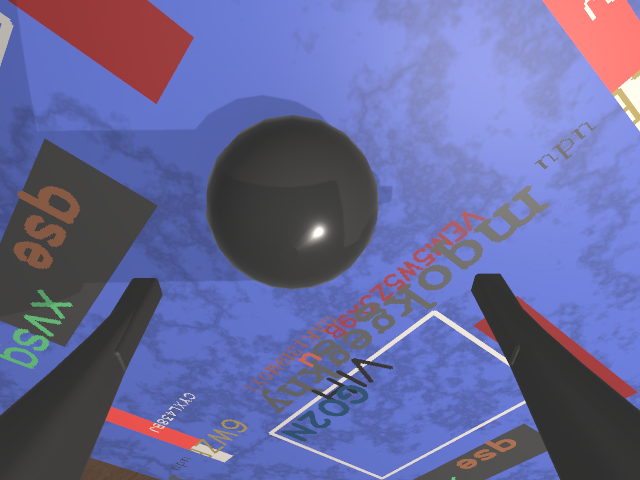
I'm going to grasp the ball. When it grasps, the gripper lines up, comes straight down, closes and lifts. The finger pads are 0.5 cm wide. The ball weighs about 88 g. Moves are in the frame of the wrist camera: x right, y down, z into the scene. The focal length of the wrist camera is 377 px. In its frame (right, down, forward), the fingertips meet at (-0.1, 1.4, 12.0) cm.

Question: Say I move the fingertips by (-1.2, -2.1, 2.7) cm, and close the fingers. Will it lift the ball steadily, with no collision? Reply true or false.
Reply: true
